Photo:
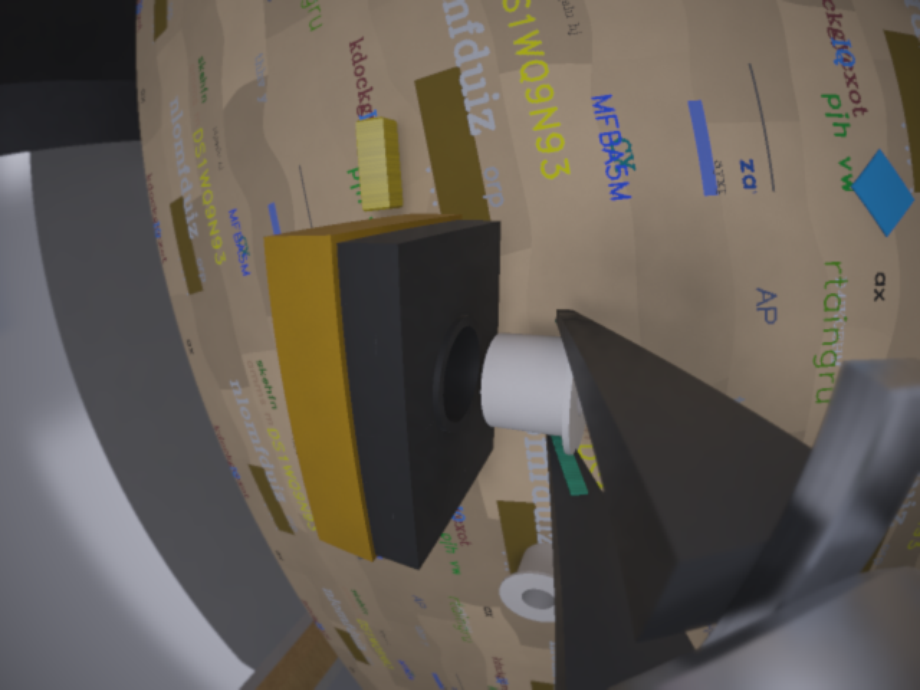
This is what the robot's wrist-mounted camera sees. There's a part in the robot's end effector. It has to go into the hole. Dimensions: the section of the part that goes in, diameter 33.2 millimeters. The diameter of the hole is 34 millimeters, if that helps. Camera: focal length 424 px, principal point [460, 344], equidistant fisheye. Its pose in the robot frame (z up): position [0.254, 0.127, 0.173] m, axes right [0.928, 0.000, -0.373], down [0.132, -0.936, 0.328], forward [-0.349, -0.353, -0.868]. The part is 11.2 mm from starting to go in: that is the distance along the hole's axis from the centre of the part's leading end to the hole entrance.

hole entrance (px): [463, 375]
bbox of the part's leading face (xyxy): [481, 332, 514, 426]
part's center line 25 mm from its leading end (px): [569, 386]
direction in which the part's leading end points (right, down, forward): [-0.90, -0.07, 0.43]
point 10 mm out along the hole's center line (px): [490, 379]
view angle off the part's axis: 70 degrees
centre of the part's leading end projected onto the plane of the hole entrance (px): [469, 374]
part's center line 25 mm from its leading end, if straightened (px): [569, 390]
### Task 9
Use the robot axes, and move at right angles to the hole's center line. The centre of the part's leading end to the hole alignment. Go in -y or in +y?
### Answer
+y
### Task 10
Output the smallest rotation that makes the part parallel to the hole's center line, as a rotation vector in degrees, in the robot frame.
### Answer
[0, 3, -5]
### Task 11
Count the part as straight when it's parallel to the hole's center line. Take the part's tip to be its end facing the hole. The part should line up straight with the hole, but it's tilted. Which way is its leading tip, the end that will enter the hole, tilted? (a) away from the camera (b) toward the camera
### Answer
a
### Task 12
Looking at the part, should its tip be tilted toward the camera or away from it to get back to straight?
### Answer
toward
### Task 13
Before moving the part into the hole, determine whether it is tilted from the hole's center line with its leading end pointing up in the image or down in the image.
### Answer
down
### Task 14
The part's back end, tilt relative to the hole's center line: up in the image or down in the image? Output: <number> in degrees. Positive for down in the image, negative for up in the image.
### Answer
-3
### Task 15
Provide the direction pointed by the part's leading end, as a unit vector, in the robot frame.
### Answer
[-0.99, -0.09, -0.06]
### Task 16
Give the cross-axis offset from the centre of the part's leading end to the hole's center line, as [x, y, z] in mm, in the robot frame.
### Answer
[0.0, 2.7, 6.4]
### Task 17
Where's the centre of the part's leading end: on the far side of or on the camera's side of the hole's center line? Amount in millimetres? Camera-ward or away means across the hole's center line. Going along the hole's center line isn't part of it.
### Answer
far side, 7.0 mm
